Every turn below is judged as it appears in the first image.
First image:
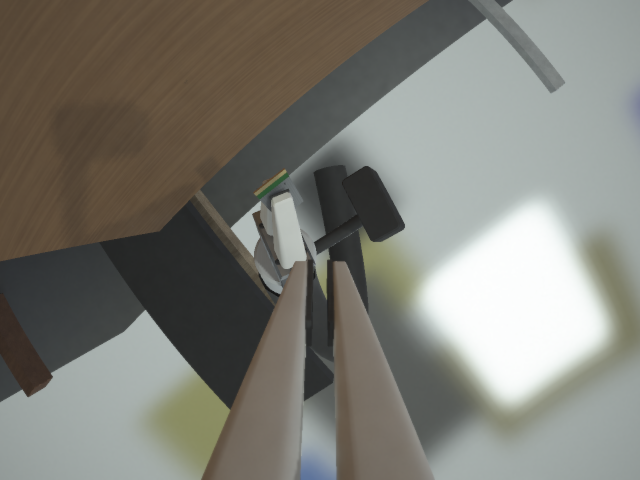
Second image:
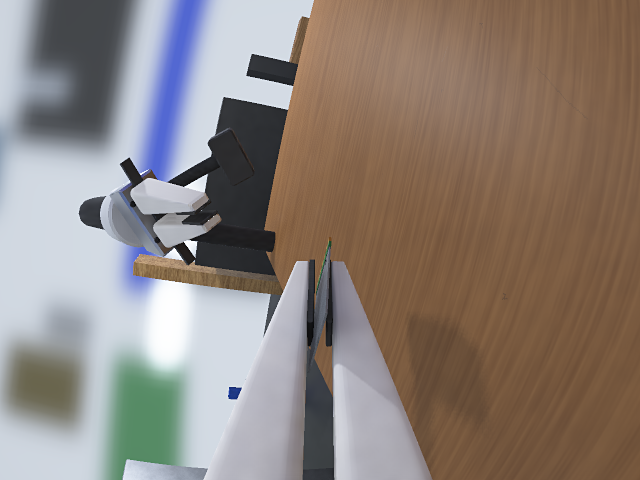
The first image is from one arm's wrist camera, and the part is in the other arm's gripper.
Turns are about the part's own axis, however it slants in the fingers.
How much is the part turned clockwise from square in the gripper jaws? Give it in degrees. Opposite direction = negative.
-12.8
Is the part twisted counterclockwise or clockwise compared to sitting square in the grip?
Counterclockwise
